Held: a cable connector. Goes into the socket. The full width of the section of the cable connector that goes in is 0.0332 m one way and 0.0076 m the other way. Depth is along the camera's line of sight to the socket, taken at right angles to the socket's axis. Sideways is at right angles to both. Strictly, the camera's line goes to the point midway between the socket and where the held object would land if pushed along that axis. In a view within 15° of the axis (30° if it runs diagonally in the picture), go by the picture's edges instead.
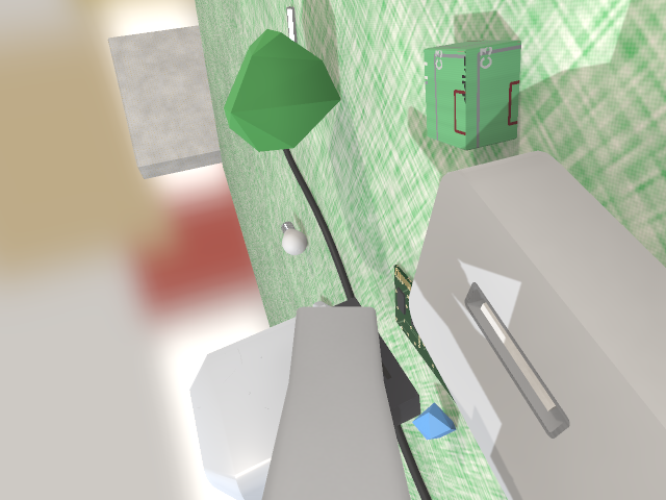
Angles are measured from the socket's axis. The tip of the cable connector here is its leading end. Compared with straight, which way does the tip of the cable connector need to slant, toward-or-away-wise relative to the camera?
Away from the camera
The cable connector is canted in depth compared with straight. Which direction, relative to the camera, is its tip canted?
Toward the camera
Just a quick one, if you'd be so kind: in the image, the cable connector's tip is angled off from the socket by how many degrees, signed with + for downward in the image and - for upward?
-5.2°
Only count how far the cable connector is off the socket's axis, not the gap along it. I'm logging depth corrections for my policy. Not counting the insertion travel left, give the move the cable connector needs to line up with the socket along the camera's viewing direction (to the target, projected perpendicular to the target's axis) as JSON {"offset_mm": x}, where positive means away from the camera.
{"offset_mm": -12.1}
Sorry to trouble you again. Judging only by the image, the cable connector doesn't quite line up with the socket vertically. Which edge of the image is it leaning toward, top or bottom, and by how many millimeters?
Top, 10.3 mm
